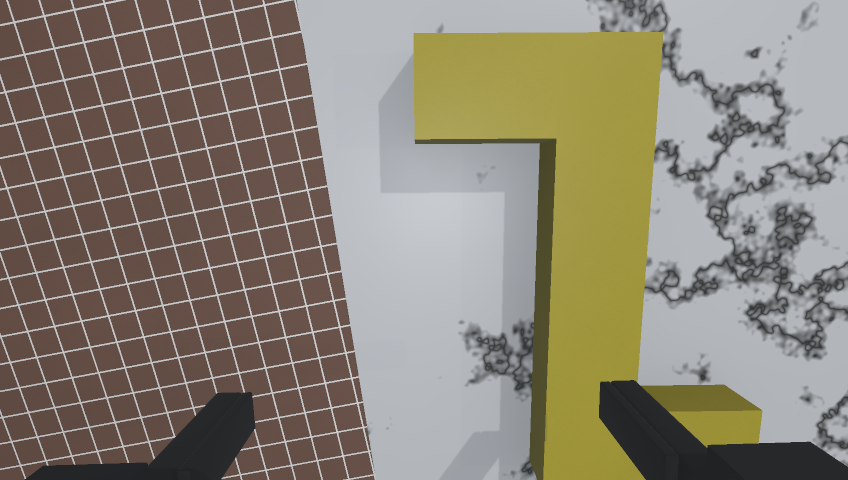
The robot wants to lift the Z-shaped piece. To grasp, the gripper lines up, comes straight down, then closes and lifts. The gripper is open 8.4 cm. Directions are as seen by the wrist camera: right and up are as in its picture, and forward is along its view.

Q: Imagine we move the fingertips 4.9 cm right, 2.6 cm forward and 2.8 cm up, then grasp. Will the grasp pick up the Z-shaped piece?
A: Yes.

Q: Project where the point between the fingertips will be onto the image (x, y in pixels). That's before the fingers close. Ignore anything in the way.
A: [586, 280]

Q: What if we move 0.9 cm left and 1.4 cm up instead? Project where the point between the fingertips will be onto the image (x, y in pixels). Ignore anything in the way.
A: [389, 345]
